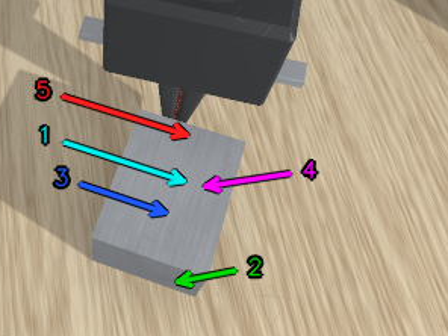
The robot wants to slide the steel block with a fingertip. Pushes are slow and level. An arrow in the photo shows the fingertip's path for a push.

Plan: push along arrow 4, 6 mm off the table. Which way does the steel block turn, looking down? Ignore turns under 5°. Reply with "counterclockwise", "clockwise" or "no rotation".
counterclockwise
